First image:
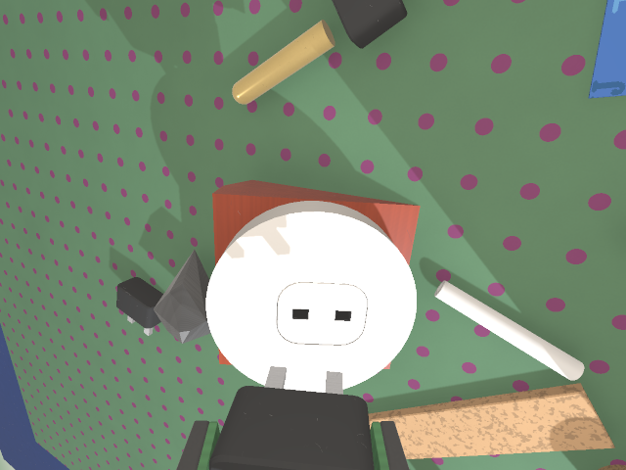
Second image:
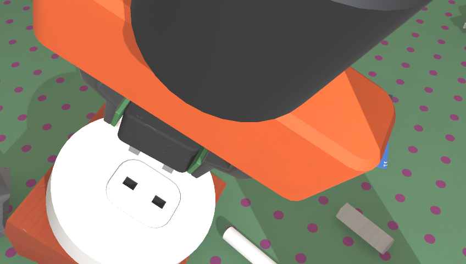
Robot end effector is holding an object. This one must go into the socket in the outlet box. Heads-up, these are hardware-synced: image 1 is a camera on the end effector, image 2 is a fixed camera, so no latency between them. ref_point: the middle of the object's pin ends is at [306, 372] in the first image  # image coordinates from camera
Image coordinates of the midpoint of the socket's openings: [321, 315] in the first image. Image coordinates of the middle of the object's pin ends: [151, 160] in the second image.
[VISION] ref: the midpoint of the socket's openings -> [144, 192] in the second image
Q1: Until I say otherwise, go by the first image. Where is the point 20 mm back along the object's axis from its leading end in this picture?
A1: [300, 416]

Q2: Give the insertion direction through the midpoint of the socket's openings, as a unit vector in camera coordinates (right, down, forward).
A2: [-0.03, -0.33, 0.94]

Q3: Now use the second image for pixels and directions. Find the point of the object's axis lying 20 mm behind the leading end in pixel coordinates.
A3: [158, 142]

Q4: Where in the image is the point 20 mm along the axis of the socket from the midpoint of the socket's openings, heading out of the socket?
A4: [153, 180]

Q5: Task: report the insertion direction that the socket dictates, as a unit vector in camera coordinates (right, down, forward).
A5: [-0.42, 0.48, 0.77]

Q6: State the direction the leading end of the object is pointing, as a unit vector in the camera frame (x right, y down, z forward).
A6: [-0.33, 0.55, 0.77]

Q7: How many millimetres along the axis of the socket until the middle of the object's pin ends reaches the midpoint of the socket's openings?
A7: 39 mm

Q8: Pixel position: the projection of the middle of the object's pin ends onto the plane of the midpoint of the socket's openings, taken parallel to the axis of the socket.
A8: [133, 185]

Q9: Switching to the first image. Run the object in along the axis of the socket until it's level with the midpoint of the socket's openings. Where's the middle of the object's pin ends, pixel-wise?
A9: [305, 315]

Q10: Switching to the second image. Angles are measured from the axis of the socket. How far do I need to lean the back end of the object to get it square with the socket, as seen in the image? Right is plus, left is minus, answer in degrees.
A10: 6°

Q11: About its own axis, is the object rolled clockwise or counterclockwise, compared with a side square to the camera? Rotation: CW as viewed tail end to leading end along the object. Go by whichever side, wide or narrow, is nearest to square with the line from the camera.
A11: clockwise

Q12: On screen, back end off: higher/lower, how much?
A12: Higher, 4°

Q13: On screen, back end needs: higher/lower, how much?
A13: Lower, 4°

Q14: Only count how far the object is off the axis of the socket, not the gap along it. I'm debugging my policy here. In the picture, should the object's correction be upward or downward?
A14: Downward

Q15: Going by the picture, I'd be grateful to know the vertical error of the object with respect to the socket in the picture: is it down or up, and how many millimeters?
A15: Up, 3 mm

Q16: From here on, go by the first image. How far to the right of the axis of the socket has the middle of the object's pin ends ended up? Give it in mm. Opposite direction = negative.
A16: -8

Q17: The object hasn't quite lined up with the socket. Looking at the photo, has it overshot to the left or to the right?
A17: It has overshot to the left.
